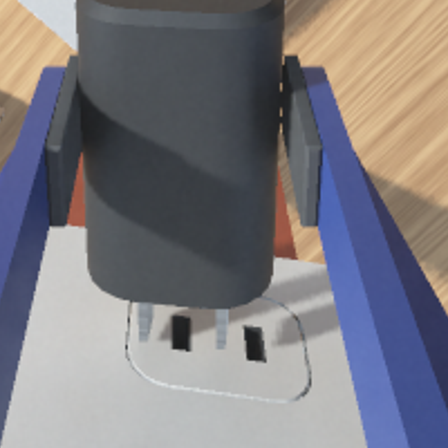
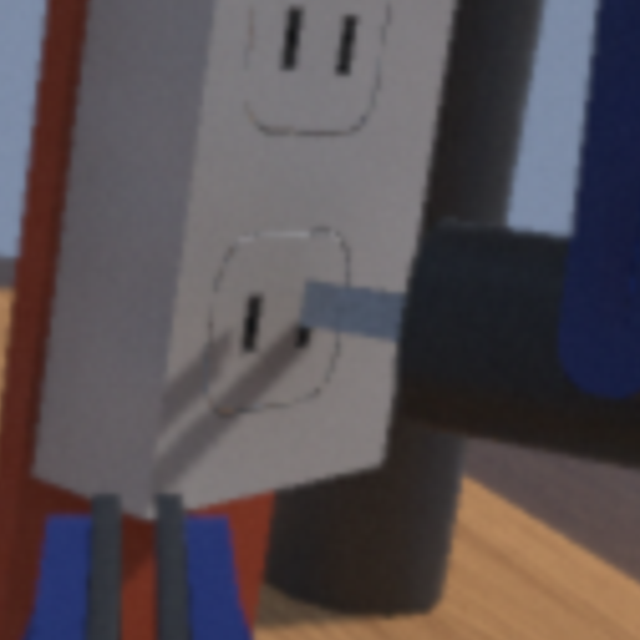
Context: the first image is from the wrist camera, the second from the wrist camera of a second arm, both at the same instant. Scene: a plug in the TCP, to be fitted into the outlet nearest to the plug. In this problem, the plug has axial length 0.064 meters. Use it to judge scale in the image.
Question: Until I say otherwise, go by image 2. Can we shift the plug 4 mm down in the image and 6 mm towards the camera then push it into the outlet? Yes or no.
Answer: No. Swing the plug's back end 5° down in the image and 10° towards the camera, pivoting on its tip. Twist it 7° counterclockwise, as seen from its back end. Then make that move, and push it straight in.
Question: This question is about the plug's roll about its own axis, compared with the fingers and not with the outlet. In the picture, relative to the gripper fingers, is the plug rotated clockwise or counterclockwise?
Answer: It's rotated clockwise.
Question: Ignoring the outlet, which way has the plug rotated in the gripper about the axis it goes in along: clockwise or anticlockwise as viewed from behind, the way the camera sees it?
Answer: clockwise
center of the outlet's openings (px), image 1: (218, 338)
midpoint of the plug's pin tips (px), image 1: (184, 332)
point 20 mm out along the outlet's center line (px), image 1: (241, 238)
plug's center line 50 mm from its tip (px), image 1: (184, 63)
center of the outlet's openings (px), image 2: (279, 321)
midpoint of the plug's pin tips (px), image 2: (321, 304)
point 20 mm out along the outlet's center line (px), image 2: (404, 354)
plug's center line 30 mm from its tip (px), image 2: (533, 339)
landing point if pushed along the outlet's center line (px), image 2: (308, 300)
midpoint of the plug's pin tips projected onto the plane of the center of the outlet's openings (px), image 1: (181, 343)
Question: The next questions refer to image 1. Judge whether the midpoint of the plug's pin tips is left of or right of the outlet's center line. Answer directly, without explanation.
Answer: left
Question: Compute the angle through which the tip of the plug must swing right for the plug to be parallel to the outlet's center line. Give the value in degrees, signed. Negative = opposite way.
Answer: -10
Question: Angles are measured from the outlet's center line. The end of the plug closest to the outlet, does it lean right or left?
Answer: It leans right.
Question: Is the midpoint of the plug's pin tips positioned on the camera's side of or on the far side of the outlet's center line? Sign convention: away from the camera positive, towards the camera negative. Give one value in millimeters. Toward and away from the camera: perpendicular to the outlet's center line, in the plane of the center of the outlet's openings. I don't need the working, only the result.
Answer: -4
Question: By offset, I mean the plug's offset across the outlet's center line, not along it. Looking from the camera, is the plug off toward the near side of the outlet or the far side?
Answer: Near side
